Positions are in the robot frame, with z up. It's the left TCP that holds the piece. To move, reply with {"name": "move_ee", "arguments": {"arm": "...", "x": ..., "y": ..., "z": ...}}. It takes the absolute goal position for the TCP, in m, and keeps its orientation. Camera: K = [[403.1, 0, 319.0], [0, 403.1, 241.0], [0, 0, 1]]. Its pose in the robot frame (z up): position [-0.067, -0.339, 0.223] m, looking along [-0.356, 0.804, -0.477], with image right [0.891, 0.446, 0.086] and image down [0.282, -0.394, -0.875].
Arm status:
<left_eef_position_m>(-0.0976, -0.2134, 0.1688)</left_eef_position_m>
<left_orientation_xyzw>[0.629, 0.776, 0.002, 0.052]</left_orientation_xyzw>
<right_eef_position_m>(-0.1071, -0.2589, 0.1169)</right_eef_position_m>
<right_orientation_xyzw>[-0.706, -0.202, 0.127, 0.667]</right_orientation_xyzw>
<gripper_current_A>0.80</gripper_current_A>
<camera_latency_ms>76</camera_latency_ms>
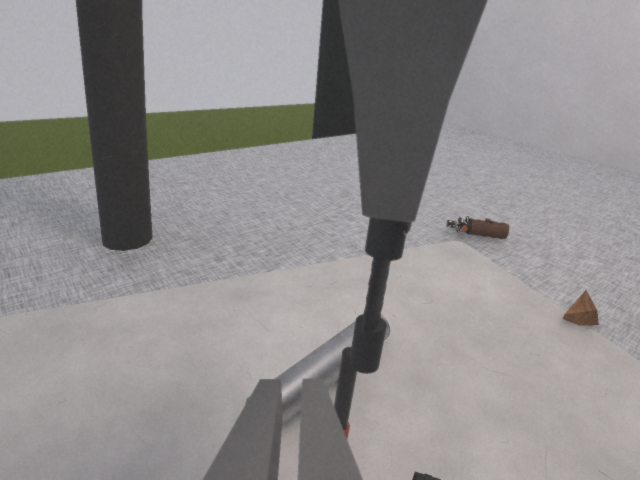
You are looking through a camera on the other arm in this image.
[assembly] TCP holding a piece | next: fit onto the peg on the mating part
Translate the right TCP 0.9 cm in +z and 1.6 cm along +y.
{"name": "move_ee", "arguments": {"arm": "right", "x": -0.1071, "y": -0.2429, "z": 0.1259}}
